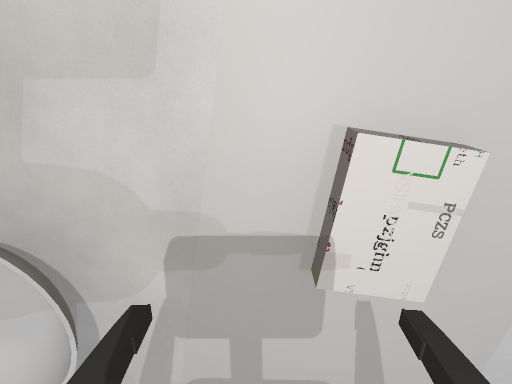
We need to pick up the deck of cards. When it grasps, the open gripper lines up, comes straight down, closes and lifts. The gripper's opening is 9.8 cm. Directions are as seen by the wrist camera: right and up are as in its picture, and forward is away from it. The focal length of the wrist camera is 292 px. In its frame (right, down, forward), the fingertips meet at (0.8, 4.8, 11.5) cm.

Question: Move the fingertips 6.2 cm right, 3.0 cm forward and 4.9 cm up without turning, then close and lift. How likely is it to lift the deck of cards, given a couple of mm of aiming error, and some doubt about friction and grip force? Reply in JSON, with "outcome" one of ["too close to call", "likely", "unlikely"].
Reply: {"outcome": "likely"}

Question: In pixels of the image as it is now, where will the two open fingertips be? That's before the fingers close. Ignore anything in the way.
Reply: (296, 189) and (494, 192)

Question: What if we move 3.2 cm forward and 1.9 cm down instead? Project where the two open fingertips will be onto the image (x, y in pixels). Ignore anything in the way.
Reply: (174, 322) and (368, 326)

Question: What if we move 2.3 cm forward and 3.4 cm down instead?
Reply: (168, 362) and (376, 367)

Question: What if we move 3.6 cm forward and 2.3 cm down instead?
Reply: (176, 326) and (365, 330)
